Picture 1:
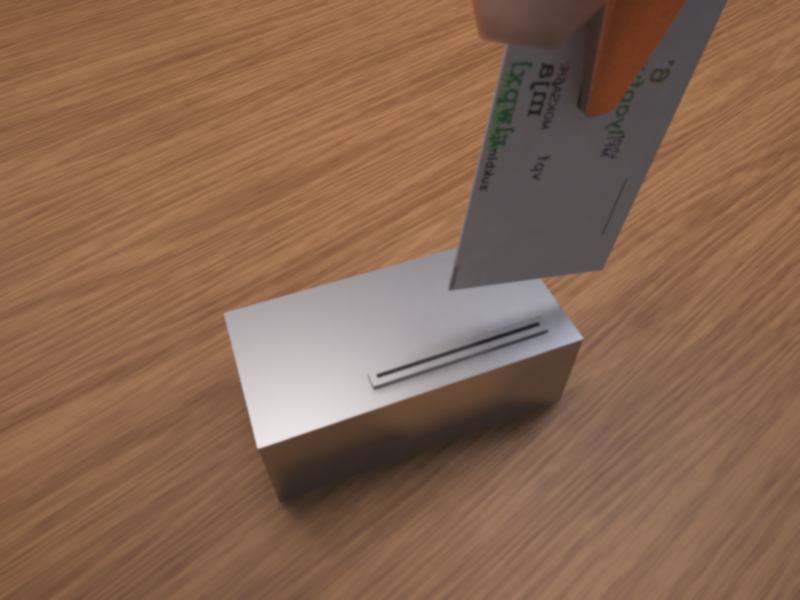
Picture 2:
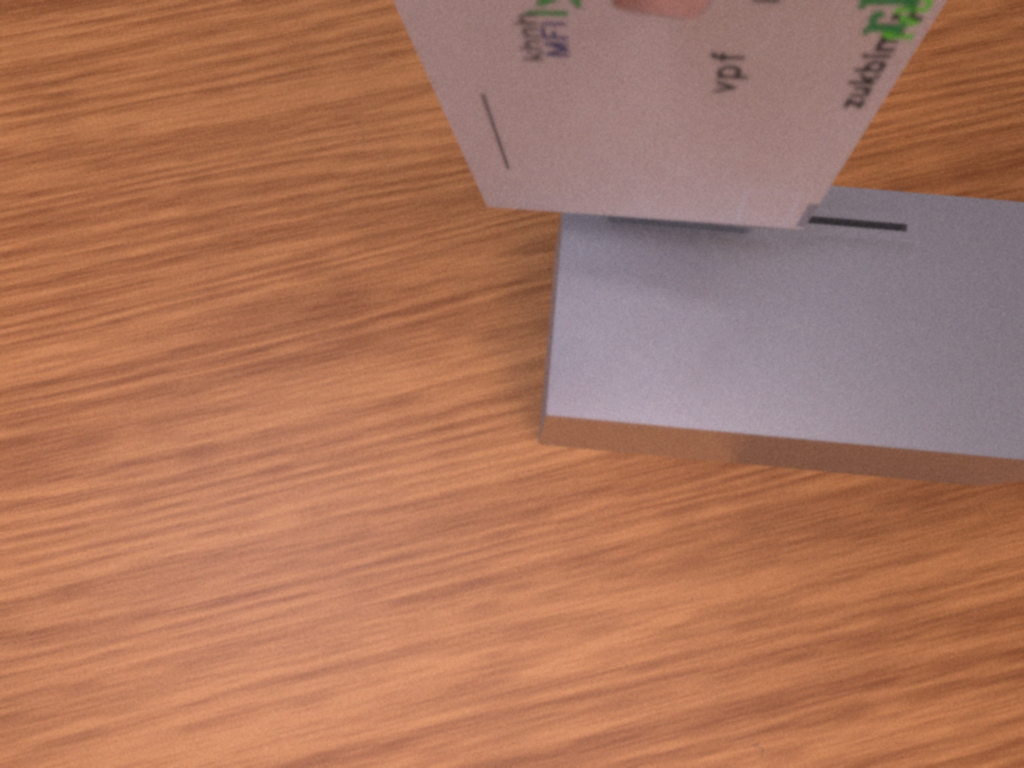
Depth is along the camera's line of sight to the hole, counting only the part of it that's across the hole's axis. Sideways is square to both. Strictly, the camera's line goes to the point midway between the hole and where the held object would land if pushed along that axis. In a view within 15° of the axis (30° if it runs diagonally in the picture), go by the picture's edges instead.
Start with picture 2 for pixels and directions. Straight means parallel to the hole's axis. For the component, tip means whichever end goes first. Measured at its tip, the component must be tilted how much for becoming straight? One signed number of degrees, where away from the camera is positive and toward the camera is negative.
-7°

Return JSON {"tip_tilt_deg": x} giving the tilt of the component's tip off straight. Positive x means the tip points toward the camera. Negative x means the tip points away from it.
{"tip_tilt_deg": -7}

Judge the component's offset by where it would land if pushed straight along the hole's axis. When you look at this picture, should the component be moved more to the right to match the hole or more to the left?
right

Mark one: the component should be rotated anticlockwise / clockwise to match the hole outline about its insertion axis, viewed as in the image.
anticlockwise

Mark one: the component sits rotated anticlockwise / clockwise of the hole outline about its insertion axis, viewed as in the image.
clockwise

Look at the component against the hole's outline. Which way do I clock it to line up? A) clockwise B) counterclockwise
B

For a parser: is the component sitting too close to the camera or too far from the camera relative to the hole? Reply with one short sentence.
It is too close to the camera.

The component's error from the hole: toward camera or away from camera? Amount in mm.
Toward camera, 19.2 mm.

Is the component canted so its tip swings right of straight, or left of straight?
Right
